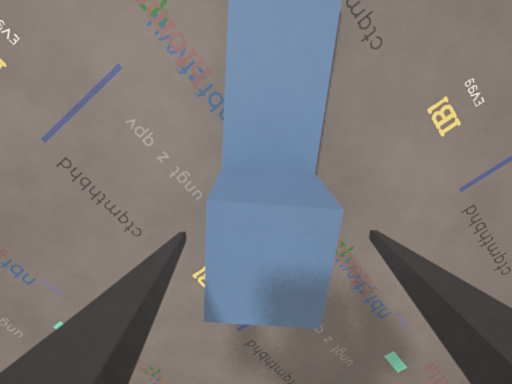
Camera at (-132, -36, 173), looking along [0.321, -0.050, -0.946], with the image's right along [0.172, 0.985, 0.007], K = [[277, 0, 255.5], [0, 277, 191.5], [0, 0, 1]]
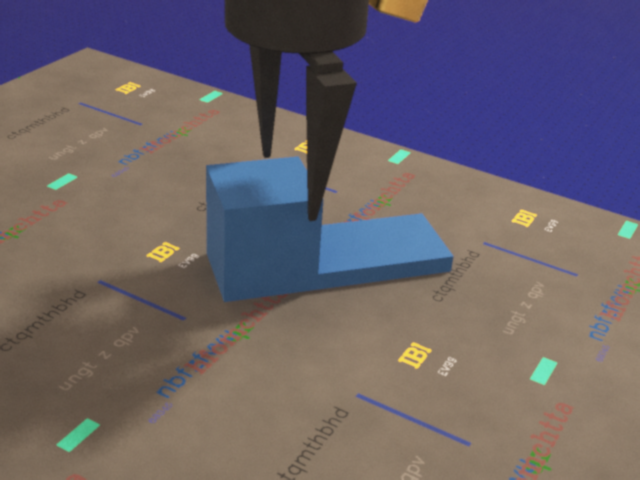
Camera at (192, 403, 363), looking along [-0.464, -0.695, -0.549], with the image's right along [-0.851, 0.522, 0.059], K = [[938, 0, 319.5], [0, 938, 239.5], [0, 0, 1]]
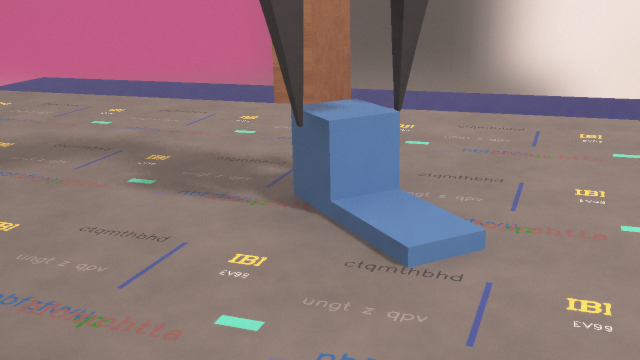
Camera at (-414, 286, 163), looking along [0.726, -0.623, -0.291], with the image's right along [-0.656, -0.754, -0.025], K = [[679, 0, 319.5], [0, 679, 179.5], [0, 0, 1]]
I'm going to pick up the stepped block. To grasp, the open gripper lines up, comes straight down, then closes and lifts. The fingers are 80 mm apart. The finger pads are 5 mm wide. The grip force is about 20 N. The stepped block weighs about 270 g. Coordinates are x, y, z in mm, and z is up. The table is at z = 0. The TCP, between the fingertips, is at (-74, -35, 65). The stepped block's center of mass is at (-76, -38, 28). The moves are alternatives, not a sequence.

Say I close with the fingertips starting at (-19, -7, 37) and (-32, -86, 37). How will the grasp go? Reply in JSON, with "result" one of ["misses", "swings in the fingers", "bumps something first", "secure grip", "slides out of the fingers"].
{"result": "slides out of the fingers"}

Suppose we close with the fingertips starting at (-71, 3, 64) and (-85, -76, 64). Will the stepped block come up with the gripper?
Yes

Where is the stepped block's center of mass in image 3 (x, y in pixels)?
(356, 168)

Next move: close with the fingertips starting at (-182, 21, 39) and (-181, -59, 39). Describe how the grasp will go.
The fingers miss it, and close on air.

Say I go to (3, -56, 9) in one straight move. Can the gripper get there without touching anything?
Yes

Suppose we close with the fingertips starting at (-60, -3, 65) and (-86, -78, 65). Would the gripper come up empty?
No.

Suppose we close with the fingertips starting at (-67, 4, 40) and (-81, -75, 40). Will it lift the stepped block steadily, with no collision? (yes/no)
yes

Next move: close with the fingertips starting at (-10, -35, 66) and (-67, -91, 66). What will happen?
It slips out as the fingers close.

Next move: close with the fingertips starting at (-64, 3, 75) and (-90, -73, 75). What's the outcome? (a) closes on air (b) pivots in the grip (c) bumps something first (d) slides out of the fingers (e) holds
a

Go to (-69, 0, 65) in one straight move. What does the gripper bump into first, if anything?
The stepped block

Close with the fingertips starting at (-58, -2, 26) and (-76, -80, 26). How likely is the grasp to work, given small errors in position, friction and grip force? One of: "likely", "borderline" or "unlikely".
likely

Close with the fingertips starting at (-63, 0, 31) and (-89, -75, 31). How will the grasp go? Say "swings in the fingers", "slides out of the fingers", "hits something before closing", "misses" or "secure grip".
secure grip

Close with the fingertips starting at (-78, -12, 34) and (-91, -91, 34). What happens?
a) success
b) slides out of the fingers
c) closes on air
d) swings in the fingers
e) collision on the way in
e

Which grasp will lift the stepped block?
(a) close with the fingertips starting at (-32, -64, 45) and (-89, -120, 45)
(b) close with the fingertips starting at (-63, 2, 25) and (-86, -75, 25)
(b)
